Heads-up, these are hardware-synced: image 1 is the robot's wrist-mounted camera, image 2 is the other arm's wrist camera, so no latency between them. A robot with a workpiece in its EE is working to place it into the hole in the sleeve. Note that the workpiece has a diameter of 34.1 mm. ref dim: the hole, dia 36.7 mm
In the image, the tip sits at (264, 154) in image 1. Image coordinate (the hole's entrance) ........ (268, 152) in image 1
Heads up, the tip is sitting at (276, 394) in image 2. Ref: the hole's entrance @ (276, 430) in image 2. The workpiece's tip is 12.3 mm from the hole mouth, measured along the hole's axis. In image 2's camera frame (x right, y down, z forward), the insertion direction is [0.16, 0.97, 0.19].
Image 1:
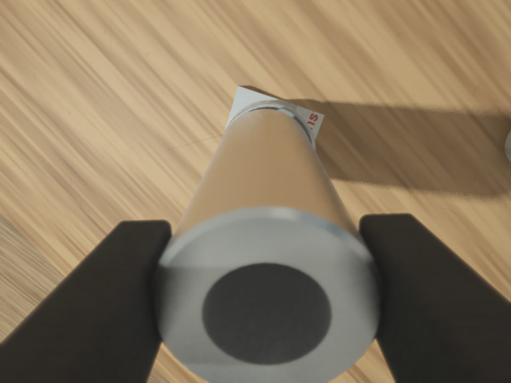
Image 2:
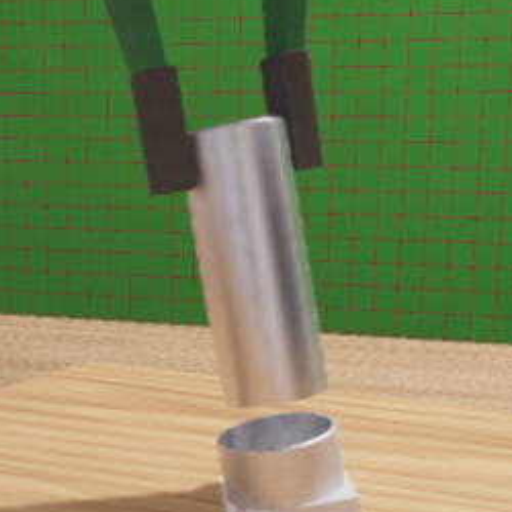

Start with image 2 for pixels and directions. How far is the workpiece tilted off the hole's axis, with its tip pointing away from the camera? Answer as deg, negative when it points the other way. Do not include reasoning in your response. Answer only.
-4
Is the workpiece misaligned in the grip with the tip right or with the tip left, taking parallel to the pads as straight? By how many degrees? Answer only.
1° left
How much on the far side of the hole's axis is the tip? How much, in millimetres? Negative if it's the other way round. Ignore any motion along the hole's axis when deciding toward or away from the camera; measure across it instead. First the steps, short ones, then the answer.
Tip at (276, 394), hole at (276, 430)
Gap along the axis ≈ 12.3 mm
Pushed straight in, it lands at (282, 430)
Its miss has a component of 0.8 px closer to the camera
Scale that way ≈ 0.92 px/mm
Offset = 0.8 / 0.92 = 0.9 mm
Answer: -0.9
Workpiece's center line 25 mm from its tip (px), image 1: (265, 177)
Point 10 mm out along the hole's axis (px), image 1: (268, 157)
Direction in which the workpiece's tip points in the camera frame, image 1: [0.02, -0.37, 0.93]
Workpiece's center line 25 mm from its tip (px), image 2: (263, 318)
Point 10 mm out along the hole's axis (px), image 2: (271, 401)
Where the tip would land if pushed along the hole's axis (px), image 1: (264, 148)
